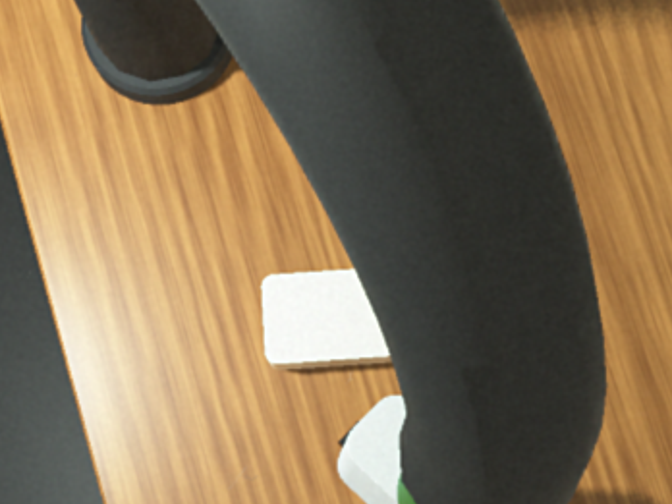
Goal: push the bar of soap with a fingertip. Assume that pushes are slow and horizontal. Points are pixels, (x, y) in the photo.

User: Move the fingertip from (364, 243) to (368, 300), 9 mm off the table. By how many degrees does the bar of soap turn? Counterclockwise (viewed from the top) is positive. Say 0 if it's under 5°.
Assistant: -27
